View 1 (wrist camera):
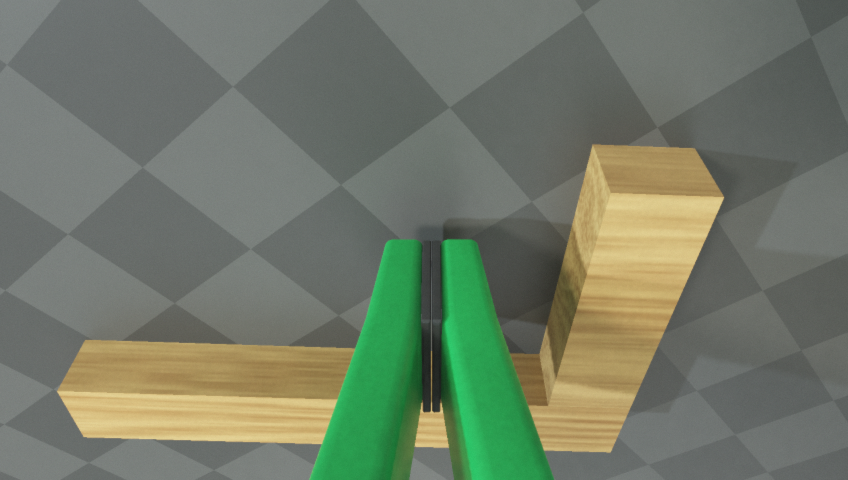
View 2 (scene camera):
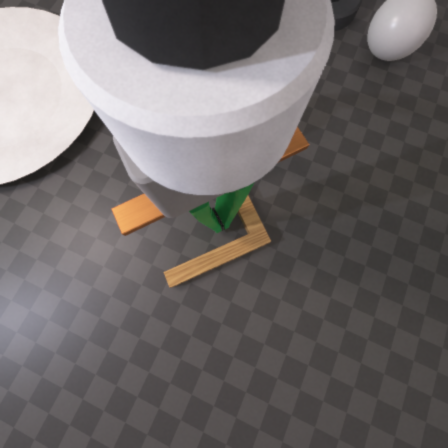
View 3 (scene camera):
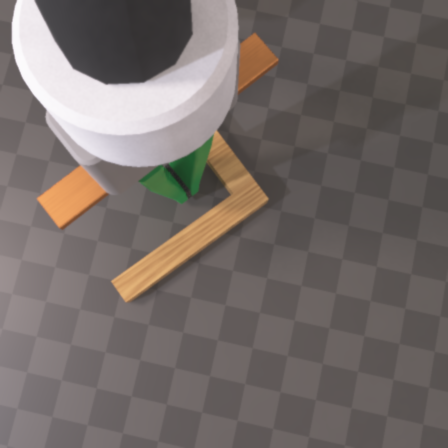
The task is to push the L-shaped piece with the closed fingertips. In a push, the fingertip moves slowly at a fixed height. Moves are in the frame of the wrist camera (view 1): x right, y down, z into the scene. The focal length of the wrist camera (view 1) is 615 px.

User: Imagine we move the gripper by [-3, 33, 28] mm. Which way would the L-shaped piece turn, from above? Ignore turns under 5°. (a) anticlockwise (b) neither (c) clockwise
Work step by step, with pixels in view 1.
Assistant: The push goes from [431, 288] to [417, 426].
In view 1, it goes mostly down.
The center of mass is at [424, 367]. Projected to the push's height, it's at [424, 372].
The push's line passes through the center of mass.
Pushing down, through the center of mass, slides it with almost no turn.
Answer: b
